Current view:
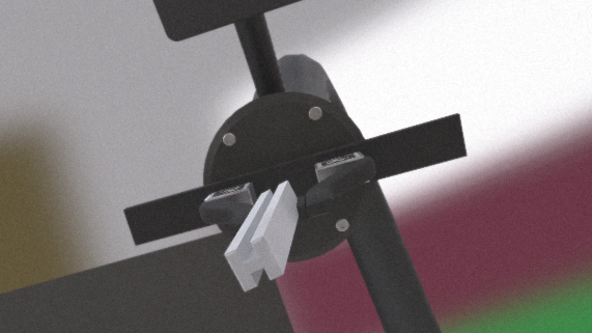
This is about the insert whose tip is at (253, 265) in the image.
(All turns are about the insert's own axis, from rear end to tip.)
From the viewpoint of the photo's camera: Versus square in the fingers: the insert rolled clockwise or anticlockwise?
anticlockwise
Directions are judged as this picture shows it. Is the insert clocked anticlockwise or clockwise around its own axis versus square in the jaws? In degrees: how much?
anticlockwise, 12 degrees
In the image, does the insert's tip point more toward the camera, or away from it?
toward
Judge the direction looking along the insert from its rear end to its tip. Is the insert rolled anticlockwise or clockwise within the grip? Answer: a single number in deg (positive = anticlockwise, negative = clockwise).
-12
